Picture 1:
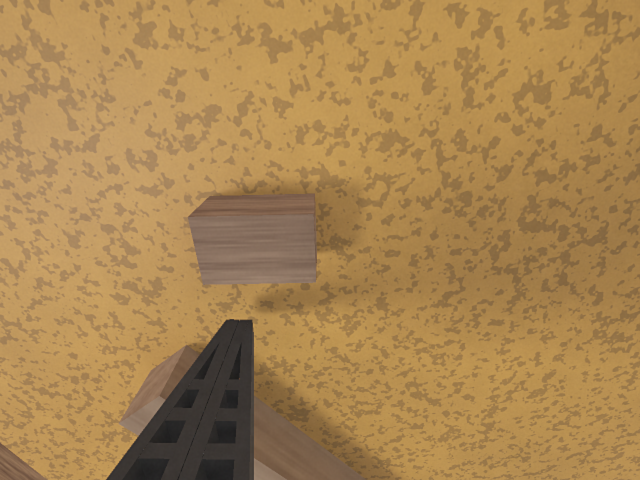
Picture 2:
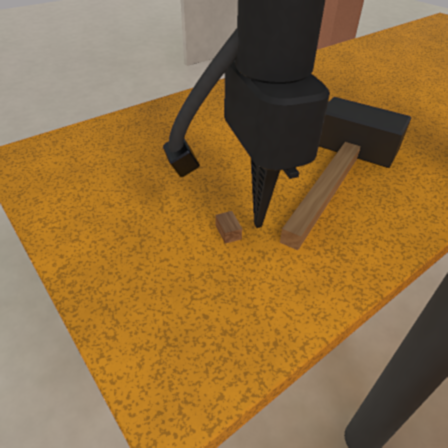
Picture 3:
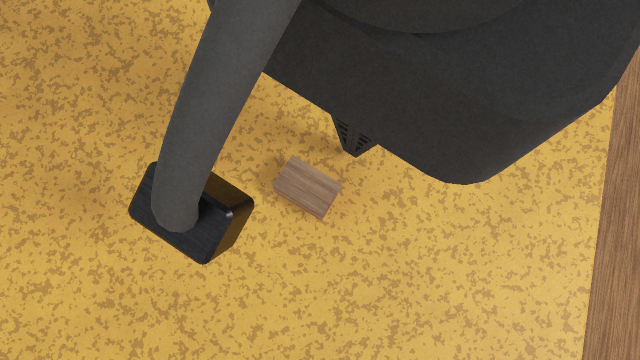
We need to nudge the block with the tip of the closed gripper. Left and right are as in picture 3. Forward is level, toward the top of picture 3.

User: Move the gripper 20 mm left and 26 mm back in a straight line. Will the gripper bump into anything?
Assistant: Yes.
